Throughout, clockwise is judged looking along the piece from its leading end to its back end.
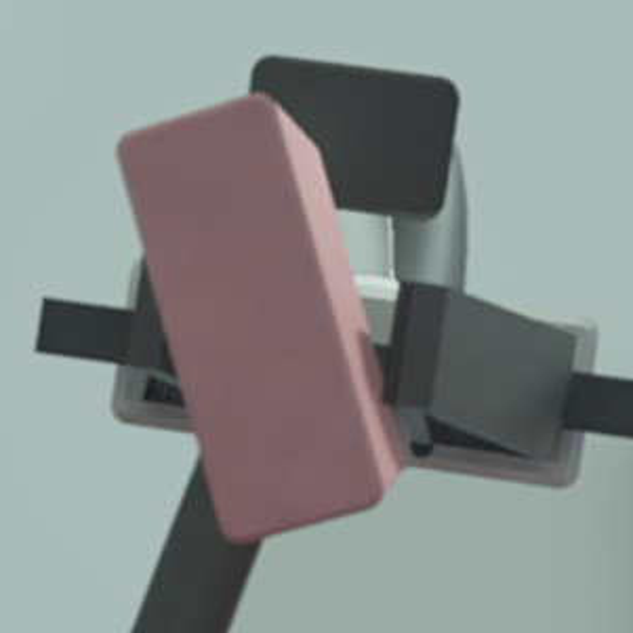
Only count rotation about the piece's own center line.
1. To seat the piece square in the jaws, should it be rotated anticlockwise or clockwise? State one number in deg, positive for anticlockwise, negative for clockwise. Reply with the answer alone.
-24
